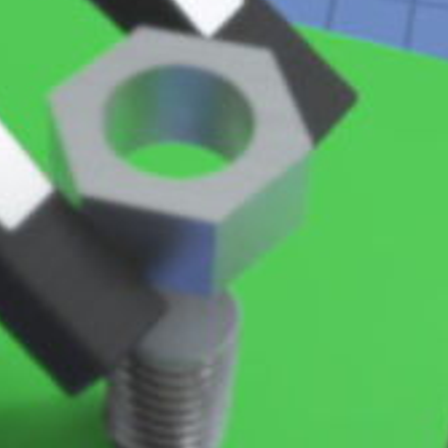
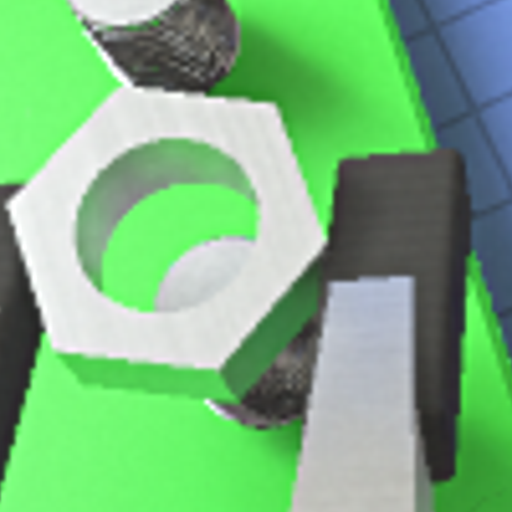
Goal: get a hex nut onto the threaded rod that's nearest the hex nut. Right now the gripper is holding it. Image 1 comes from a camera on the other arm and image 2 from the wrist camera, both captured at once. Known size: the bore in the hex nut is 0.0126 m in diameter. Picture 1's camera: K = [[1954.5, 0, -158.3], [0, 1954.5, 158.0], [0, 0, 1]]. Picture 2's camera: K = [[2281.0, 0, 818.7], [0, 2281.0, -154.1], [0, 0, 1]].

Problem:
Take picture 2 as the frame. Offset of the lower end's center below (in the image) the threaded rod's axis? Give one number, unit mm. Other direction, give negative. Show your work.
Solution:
Lower end at (190, 265), threaded rod at (224, 304)
Gap along the axis ≈ 14.8 mm
Pushed straight on, it lands at (233, 320)
Its miss has a component of 16.0 px toward the bottom of the picture
Scale that way ≈ 12.44 px/mm
Offset = 16.0 / 12.44 = 1.3 mm
=> 1.3
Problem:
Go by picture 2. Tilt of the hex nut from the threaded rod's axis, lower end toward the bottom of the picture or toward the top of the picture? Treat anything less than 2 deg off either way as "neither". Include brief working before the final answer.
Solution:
Lower end at (190, 265)
10 mm back along its center line: (167, 224)
If it were straight, that would be at (157, 223)
The difference has a component of 1.5 px toward the bottom of the picture
At about 13.96 px/mm, that's 1.5 / 13.96 = 0.1 mm
Its back end leans asin(0.1 / 10) = 1° that way, so its lower end points toward the top of the picture
=> neither
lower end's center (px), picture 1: (173, 199)
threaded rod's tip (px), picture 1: (177, 309)
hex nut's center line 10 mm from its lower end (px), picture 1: (177, 122)
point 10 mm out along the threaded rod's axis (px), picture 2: (195, 267)
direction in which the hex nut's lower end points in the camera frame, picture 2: [-0.09, 0.45, 0.89]
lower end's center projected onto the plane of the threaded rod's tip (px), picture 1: (160, 307)
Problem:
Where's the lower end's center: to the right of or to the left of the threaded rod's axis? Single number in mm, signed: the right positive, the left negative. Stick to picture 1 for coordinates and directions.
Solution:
-1.5
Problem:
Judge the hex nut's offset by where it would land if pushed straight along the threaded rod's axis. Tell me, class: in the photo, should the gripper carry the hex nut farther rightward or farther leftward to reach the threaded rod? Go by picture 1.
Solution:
It should carry it farther rightward.
